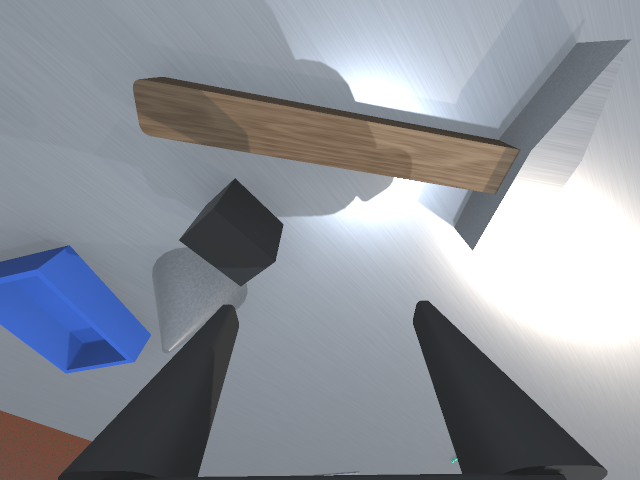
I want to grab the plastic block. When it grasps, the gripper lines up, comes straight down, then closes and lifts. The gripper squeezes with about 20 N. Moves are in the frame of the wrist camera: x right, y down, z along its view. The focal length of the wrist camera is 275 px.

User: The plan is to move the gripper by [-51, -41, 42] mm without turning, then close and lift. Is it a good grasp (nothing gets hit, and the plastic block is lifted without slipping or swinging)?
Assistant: Yes

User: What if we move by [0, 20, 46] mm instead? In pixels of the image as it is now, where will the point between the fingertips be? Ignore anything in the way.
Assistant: [323, 326]

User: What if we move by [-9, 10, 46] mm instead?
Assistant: [306, 309]

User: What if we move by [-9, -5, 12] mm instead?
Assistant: [304, 294]

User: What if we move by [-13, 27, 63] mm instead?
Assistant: [301, 329]

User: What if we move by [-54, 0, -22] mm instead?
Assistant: [152, 332]

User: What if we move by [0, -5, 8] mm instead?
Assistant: [325, 296]

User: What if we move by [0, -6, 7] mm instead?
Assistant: [325, 294]
